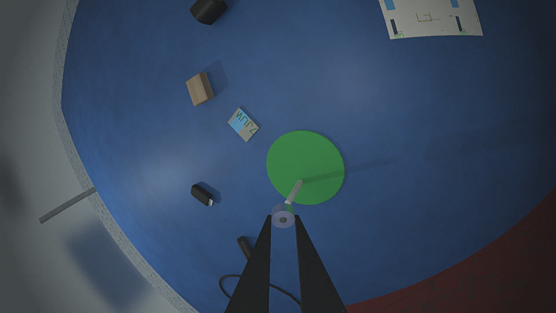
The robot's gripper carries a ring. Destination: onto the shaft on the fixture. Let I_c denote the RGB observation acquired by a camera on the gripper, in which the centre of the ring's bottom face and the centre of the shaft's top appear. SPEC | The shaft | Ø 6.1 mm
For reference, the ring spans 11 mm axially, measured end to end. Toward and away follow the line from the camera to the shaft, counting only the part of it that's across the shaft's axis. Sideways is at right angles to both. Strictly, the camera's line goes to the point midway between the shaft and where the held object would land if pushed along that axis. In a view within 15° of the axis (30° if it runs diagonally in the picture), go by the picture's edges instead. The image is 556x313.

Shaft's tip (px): (287, 203)
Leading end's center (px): (282, 211)
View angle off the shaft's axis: 38°
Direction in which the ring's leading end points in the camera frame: [0.00, -0.43, 0.90]
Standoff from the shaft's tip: 12 mm
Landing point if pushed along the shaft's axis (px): (287, 203)
